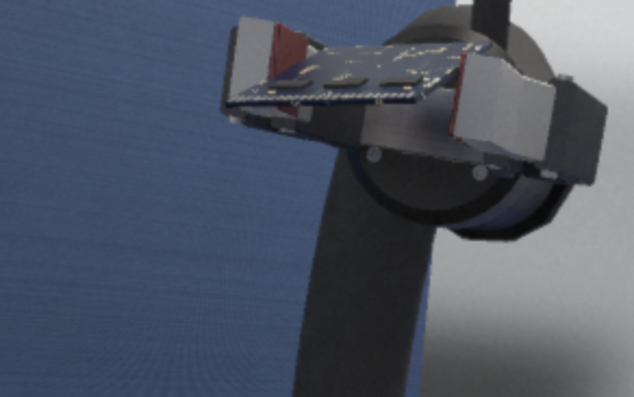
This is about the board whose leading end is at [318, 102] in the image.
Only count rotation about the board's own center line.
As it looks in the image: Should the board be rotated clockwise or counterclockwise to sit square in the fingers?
Clockwise
